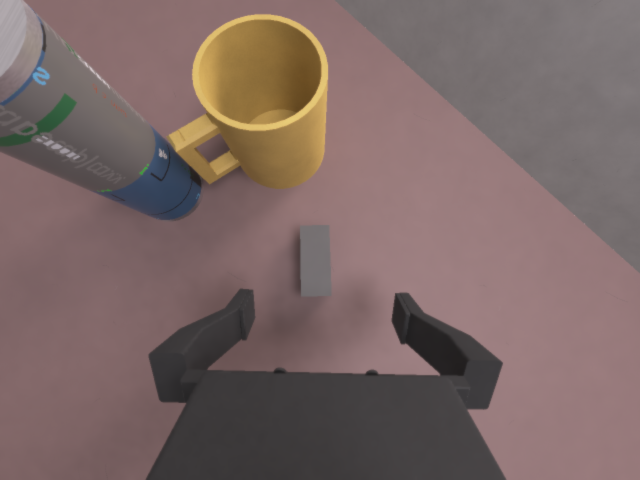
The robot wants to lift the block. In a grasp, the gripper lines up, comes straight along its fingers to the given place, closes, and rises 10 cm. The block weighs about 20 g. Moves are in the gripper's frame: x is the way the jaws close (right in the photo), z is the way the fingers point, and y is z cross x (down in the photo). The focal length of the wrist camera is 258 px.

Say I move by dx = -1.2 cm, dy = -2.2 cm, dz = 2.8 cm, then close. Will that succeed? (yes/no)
no

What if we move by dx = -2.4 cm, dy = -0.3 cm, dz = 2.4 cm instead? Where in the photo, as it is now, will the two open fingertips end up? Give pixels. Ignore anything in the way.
(227, 279) and (348, 282)

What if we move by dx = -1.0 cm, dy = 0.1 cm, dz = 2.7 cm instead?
(250, 282) and (368, 285)

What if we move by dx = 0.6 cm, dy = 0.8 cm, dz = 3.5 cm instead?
(274, 287) and (387, 289)

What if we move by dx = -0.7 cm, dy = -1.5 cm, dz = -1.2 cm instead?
(233, 292) and (388, 296)

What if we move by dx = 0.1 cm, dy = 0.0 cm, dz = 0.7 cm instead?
(258, 297) and (391, 300)

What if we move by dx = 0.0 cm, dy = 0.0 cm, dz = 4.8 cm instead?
(269, 268) and (376, 271)

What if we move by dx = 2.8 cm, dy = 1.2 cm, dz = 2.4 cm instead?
(304, 300) and (421, 303)
